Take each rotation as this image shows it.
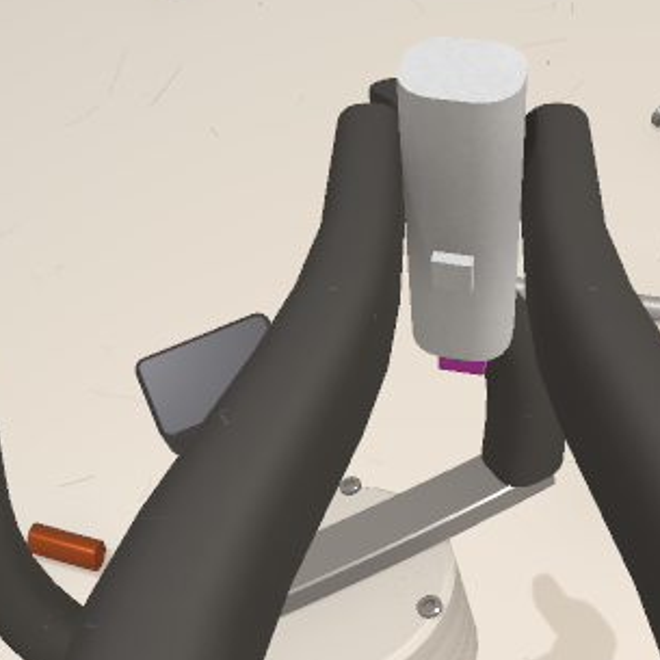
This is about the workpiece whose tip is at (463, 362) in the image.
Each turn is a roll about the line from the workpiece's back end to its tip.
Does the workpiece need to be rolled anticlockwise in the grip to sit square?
yes
